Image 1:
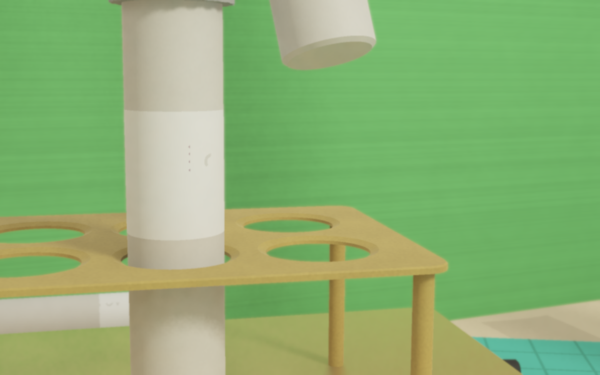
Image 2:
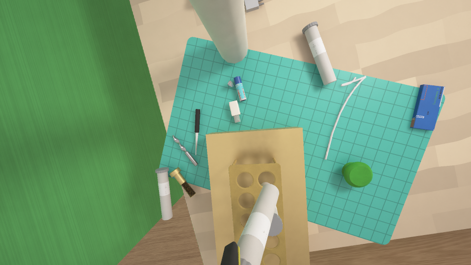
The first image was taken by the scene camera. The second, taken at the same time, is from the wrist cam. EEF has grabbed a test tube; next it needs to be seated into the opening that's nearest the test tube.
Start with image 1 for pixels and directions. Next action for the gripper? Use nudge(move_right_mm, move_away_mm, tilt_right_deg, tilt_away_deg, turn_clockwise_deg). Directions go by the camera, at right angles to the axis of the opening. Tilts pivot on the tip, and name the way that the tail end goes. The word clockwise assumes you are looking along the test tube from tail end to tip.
nudge(-2.3, 2.4, 12, -14, 0)
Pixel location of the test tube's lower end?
(329, 56)
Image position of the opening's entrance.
(318, 247)
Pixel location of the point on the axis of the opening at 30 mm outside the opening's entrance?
(319, 125)
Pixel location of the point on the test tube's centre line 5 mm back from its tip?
(325, 35)
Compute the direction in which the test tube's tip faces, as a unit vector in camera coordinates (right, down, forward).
[0.20, 0.97, -0.11]
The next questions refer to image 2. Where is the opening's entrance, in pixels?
(266, 179)
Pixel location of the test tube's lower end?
(270, 191)
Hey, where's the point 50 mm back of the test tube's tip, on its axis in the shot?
(261, 217)
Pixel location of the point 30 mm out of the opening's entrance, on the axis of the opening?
(267, 187)
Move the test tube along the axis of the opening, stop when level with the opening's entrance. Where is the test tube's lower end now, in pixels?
(268, 178)
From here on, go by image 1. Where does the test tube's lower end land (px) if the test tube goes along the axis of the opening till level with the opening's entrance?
(327, 250)
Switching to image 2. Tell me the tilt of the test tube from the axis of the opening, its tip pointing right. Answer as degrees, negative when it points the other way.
17
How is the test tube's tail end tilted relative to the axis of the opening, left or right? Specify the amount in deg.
Left, 17 deg
